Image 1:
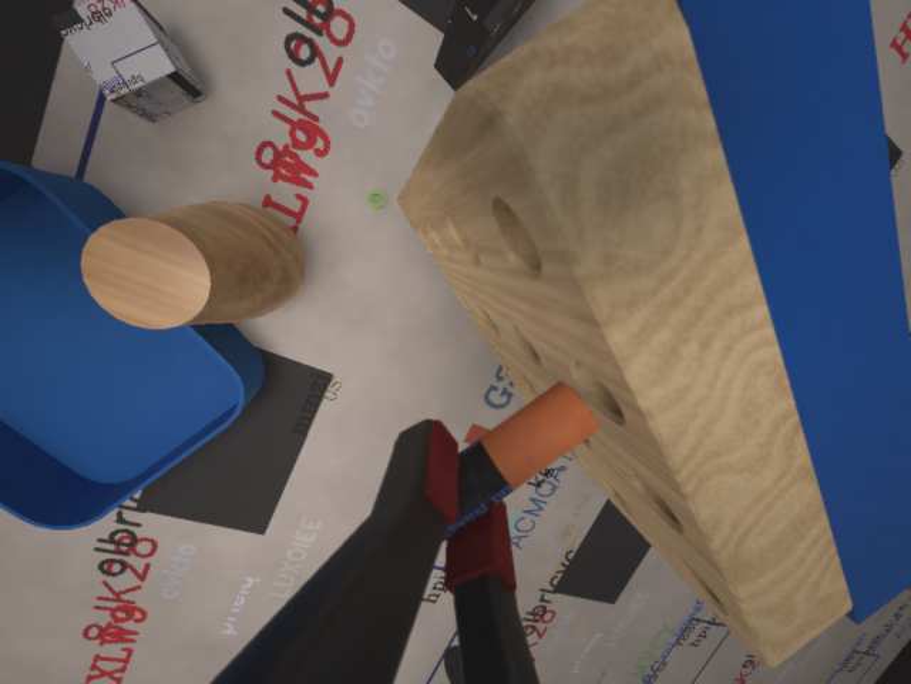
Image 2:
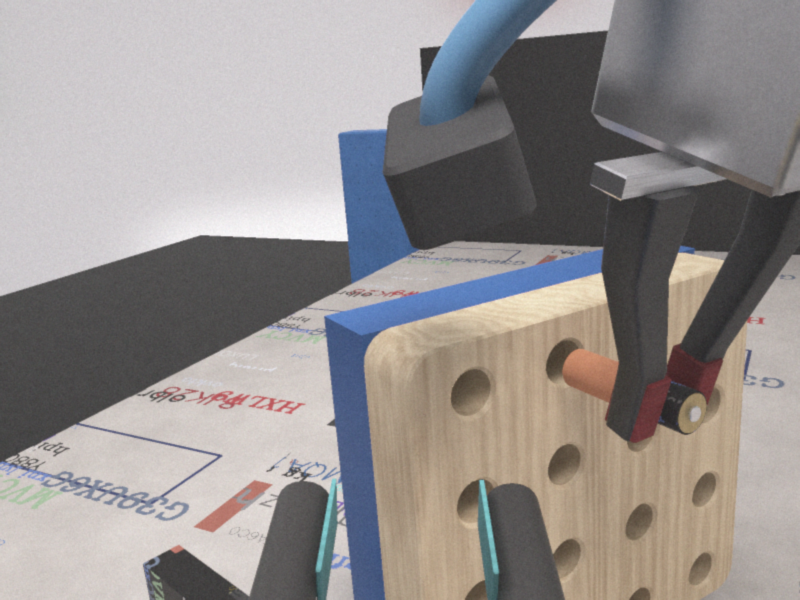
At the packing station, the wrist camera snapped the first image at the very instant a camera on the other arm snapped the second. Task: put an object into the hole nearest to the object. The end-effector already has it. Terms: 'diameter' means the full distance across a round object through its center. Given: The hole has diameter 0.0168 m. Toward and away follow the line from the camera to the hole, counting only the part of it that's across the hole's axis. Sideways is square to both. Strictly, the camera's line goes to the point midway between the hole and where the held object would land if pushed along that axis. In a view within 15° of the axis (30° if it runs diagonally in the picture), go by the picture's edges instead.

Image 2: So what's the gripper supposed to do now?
It's lined up and straight, so guide it straight in.
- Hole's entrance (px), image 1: [594, 391]
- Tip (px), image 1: [578, 404]
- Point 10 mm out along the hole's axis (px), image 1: [561, 415]
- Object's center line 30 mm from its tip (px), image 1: [478, 476]
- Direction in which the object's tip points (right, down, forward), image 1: [0.82, -0.57, 0.03]
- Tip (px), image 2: [576, 367]
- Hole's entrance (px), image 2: [565, 363]
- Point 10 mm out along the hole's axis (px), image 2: [585, 371]
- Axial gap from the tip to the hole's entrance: 5 mm
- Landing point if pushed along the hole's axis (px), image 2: [567, 364]
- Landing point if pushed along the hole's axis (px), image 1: [594, 393]

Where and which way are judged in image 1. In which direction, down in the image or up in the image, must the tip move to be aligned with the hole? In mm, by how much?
0 mm
